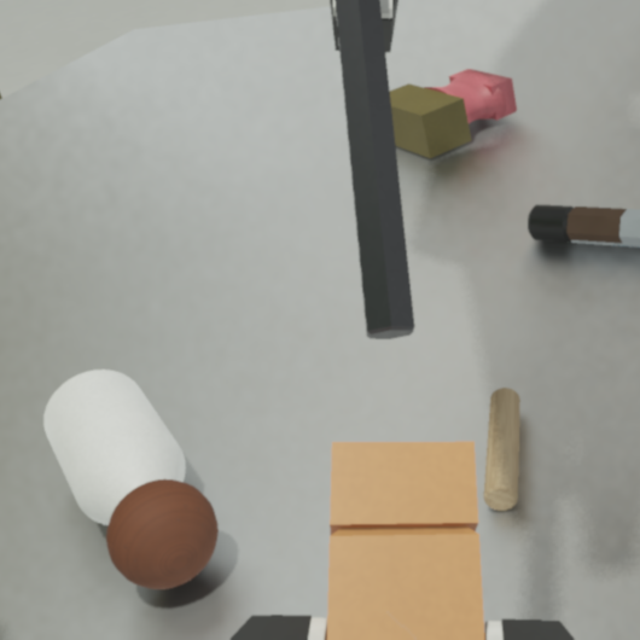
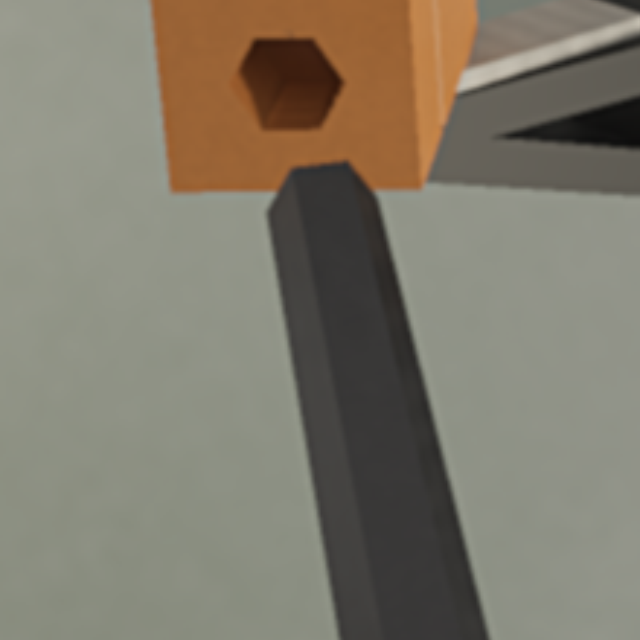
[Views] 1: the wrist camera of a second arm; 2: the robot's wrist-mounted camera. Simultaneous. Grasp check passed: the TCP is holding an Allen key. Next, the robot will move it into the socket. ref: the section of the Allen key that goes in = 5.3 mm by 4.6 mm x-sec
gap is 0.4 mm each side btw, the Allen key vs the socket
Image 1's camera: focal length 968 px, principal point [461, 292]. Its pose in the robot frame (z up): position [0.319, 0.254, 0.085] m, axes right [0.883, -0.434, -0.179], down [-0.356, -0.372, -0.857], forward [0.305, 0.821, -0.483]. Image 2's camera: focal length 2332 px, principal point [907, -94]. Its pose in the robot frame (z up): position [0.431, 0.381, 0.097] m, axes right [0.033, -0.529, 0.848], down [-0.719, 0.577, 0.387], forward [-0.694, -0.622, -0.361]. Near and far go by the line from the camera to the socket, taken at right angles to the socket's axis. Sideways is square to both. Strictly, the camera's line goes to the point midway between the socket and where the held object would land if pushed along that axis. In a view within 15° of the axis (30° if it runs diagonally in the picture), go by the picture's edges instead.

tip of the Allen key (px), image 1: [390, 334]
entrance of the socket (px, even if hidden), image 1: [400, 468]
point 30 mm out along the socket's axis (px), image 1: [397, 209]
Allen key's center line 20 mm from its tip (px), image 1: [371, 143]
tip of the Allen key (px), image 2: [321, 201]
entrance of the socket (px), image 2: [287, 84]
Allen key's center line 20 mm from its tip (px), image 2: [374, 450]
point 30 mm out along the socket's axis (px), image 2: [135, 374]
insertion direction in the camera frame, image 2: [-0.04, -0.33, 0.94]
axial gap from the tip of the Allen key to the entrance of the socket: 12.2 mm
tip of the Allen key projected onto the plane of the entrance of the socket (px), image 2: [365, 100]
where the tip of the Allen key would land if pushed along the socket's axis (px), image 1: [391, 452]

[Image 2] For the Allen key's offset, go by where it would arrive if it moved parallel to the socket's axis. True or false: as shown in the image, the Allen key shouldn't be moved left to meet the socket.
False

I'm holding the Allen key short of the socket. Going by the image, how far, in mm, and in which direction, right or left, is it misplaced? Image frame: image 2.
4.1 mm, right

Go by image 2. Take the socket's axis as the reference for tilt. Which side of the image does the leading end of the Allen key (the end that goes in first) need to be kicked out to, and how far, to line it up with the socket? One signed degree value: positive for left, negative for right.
-17.4°

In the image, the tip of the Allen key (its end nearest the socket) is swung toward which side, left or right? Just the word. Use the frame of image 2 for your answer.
left

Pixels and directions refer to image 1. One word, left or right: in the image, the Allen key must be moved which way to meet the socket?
right

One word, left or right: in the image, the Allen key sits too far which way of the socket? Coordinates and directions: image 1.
left

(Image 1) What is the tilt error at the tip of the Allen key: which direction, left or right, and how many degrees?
Right, 5.1°

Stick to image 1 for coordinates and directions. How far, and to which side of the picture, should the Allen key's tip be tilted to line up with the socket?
5.1° to the left
